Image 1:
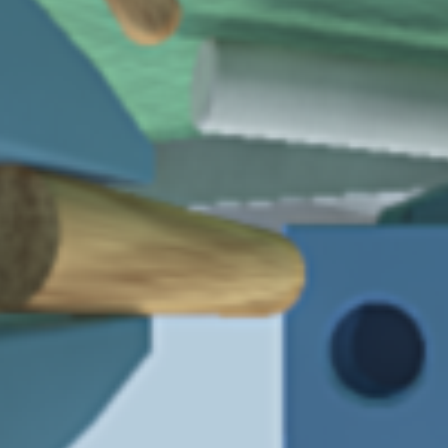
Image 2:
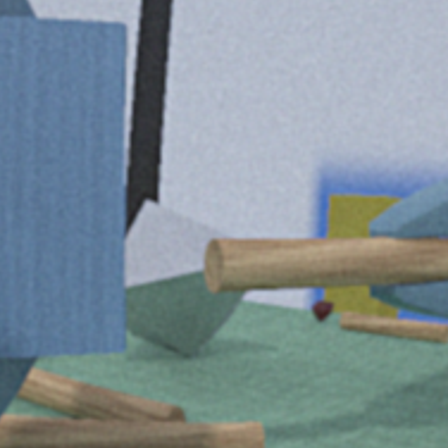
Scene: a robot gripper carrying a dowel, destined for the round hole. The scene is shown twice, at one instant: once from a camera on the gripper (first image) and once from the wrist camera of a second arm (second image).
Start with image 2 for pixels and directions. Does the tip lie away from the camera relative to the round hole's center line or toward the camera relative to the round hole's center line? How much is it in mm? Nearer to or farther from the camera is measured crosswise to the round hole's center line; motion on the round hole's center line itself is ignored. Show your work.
Tip at (213, 265), round hole at (98, 214)
Gap along the axis ≈ 25.1 mm
Pushed straight in, it lands at (91, 269)
Its miss has a component of 8.3 px away from the camera
Scale that way ≈ 0.71 px/mm
Offset = 8.3 / 0.71 = 11.7 mm
Final answer: 11.7 mm away
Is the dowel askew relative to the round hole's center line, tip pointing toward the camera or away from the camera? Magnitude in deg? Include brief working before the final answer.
Tip at (213, 265)
50 mm back along its center line: (405, 260)
If it were straight, that would be at (412, 256)
The difference has a component of 7.0 px away from the camera
At about 2.43 px/mm, that's 7.0 / 2.43 = 2.9 mm
Its rear end leans asin(2.9 / 50) = 3° that way, so its tip points toward the camera
Final answer: 3° toward
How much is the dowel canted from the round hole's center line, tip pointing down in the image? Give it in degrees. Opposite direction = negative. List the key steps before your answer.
Tip at (213, 265)
50 mm back along its center line: (405, 260)
If it were straight, that would be at (412, 256)
The difference has a component of 4.1 px down in the image
At about 4.14 px/mm, that's 4.1 / 4.14 = 1.0 mm
Its rear end leans asin(1.0 / 50) = 1° that way, so its tip points up in the image
Final answer: -1
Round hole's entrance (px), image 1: (375, 350)
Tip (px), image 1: (263, 273)
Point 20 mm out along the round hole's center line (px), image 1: (353, 358)
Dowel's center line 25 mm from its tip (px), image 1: (195, 264)
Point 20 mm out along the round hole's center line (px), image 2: (206, 213)
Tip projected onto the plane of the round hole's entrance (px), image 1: (303, 276)
